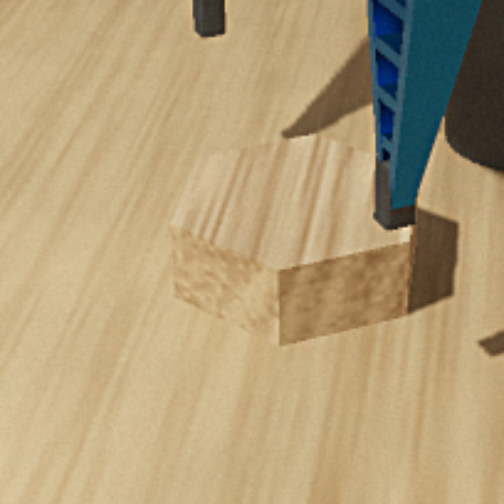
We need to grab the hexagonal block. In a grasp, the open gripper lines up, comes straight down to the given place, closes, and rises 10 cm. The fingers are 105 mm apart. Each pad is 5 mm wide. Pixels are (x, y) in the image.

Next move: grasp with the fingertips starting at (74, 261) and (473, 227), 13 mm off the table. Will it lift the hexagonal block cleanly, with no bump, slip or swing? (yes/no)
yes
